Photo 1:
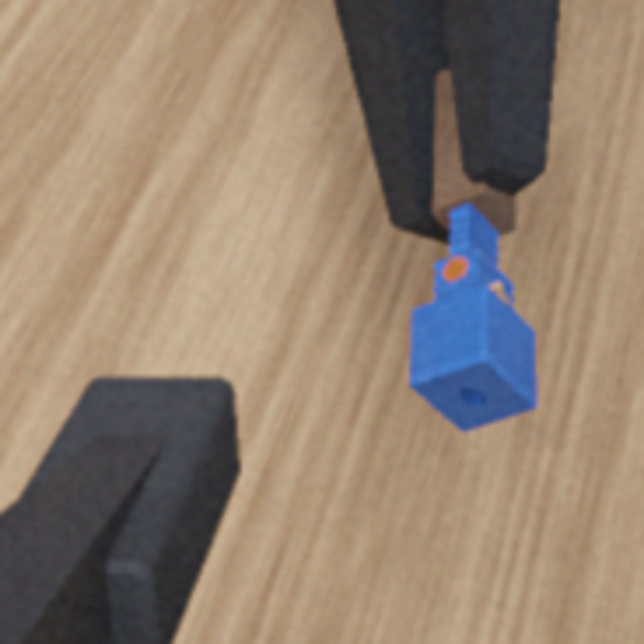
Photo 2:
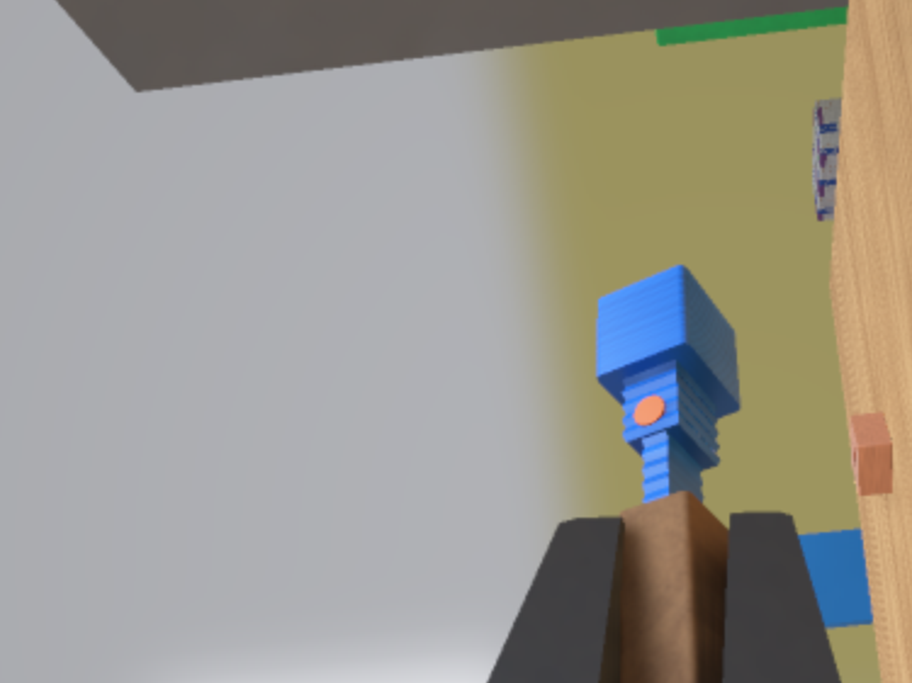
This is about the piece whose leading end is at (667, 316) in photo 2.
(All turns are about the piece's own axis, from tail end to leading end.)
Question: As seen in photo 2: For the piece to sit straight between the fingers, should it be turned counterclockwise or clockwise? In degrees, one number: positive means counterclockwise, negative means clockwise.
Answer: -22
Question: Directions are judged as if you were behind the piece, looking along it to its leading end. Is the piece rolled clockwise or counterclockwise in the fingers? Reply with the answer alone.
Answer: counterclockwise
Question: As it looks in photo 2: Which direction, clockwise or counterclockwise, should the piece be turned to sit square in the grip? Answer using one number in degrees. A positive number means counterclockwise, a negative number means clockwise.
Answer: -22
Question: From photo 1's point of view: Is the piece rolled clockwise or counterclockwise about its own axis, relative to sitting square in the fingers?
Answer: clockwise
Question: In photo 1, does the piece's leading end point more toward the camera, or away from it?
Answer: toward
